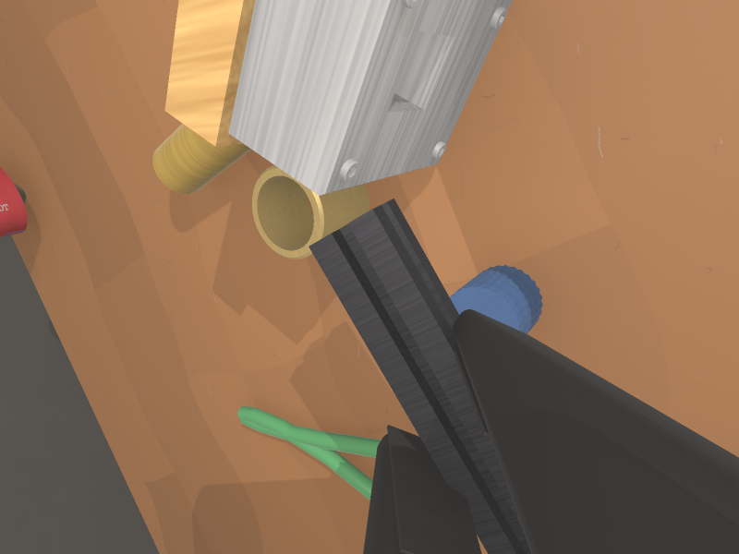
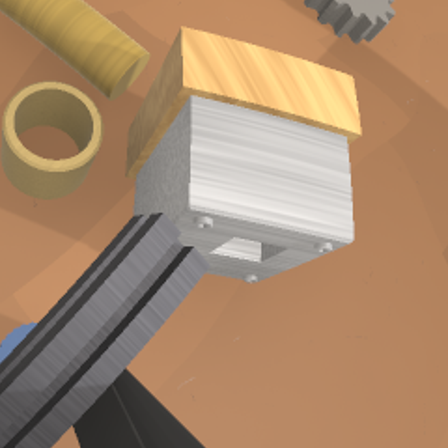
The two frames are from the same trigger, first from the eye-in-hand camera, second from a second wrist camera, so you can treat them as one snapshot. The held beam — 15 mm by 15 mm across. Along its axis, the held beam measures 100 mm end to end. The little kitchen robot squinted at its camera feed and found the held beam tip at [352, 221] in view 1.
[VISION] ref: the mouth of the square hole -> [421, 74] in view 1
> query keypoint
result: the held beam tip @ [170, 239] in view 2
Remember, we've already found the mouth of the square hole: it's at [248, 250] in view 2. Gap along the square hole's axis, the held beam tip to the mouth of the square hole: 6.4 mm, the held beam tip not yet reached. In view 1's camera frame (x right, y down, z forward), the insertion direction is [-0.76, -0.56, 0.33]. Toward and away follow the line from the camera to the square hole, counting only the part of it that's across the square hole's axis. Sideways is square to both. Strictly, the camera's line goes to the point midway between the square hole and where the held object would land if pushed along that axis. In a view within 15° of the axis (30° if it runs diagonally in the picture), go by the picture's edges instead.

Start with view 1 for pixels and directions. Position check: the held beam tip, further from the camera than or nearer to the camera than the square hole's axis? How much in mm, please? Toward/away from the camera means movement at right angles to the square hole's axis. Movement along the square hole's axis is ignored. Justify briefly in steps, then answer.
View 1: tip at [352, 221], square hole at [421, 74]
View 2: tip at [170, 239], square hole at [248, 250]
Let g be the gap along the axis, d the offset away from view 1's camera, and s the offset downward in view 1
s ≈ 31.4 mm
In view 1 it looks 0.6 mm out along the axis: 0.9 g + 0.43 d - 0.07 s = 0.6
In view 2 it looks -16.7 mm across the axis (right is positive): -0.72 d - 0.69 s = -16.7
Solving: g = 6.4 mm, d = -6.9 mm
Answer: nearer, 6.9 mm
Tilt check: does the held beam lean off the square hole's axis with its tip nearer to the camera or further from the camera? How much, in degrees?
nearer, 18°
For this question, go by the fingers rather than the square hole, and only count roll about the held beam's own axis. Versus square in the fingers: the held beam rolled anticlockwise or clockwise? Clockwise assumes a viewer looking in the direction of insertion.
anticlockwise
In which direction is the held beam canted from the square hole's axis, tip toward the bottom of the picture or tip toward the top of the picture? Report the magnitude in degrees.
up, 29°
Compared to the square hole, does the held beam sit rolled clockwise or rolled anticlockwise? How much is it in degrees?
clockwise, 14°
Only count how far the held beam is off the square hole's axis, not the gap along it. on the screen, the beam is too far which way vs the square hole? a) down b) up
a
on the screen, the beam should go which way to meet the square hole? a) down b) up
b
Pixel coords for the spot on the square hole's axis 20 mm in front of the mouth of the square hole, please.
[506, 119]
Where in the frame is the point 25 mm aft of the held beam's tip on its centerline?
[414, 328]
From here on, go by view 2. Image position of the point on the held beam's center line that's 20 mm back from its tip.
[109, 311]
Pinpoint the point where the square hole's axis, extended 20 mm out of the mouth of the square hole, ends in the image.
[243, 329]
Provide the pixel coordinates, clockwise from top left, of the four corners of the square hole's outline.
[209, 252], [234, 237], [289, 248], [260, 262]
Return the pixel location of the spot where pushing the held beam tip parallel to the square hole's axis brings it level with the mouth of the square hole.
[172, 210]
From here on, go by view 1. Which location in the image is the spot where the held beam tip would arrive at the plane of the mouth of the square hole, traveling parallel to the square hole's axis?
[329, 205]
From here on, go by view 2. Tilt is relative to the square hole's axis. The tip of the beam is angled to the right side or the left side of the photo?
It is angled to the right side.
